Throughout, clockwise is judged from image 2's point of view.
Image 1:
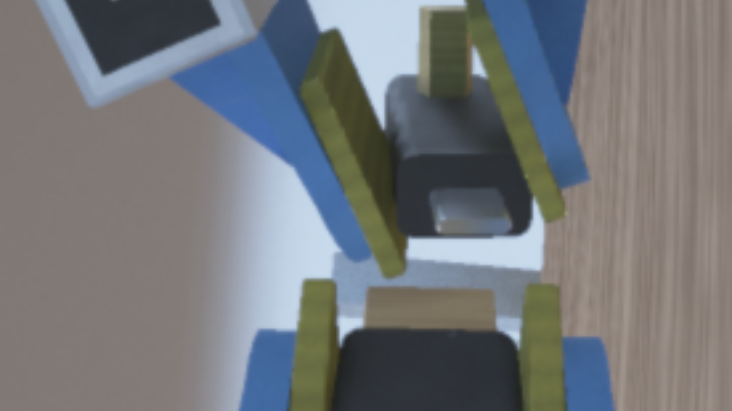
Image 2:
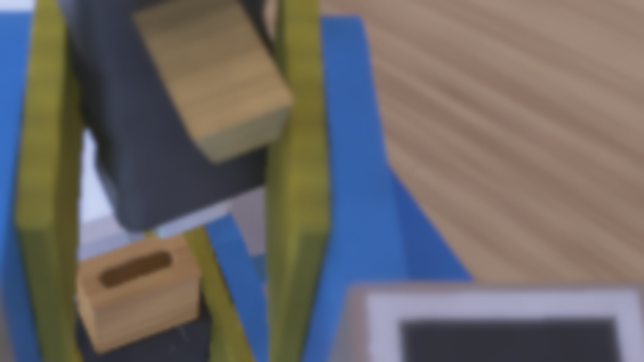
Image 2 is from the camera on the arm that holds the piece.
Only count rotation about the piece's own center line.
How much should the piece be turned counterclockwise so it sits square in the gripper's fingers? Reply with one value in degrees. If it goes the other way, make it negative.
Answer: -22
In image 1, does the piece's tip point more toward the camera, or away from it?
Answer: toward
